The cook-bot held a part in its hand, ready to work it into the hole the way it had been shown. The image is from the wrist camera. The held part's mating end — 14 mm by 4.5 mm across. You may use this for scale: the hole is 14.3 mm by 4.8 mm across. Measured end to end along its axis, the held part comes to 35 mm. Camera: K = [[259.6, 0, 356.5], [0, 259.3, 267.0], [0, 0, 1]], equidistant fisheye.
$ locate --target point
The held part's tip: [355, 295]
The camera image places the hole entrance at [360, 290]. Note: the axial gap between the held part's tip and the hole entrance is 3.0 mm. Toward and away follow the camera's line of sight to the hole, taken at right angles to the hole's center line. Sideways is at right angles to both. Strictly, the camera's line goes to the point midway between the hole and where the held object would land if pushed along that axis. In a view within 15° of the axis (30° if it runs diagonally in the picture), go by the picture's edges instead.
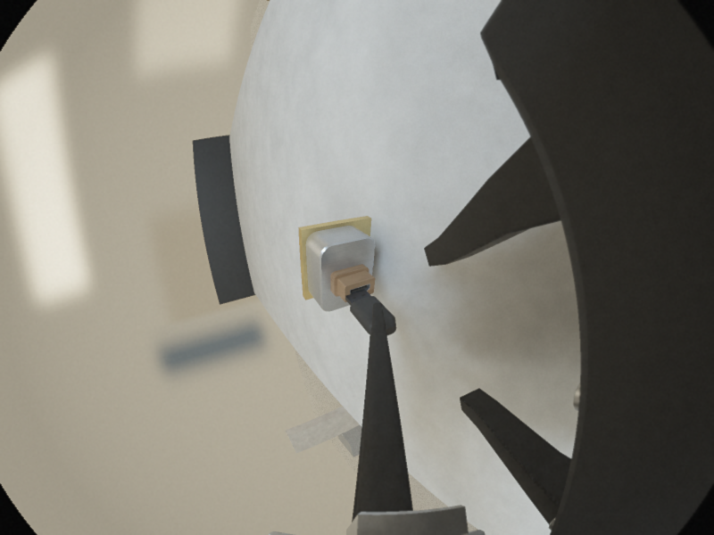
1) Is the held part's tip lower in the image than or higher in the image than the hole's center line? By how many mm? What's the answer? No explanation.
4.5 mm lower

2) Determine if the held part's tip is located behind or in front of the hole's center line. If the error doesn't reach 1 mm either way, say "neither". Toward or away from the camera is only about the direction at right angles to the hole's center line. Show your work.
Leading end at [355, 295], hole at [360, 290]
Gap along the axis ≈ 3.0 mm
Pushed straight in, it lands at [352, 292]
Its miss has a component of 3.2 px toward the viewer
Scale that way ≈ 1.1 px/mm
Offset = 3.2 / 1.1 = 2.9 mm
Answer: in front

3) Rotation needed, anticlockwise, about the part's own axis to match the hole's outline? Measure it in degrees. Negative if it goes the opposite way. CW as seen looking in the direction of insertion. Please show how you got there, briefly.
Across its leading end, its midline runs from [345, 298] to [365, 292]
Matched to the hole, that would run from [345, 298] to [365, 292]
So it's rolled about 0°
Answer: 0

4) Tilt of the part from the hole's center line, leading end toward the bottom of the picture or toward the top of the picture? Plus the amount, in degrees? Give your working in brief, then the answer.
Leading end at [355, 295]
30 mm back along its center line: [382, 326]
If it were straight, that would be at [384, 325]
The difference has a component of 2.2 px toward the bottom of the picture
At about 1.89 px/mm, that's 2.2 / 1.89 = 1.2 mm
Its rear end leans asin(1.2 / 30) = 2° that way, so its leading end points toward the top of the picture
Answer: 2 deg up

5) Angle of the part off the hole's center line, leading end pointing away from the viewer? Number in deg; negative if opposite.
2

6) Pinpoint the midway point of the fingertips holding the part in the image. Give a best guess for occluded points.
[375, 316]

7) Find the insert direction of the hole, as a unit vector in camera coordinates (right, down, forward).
[-0.52, -0.46, 0.72]

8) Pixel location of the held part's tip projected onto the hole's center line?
[362, 292]
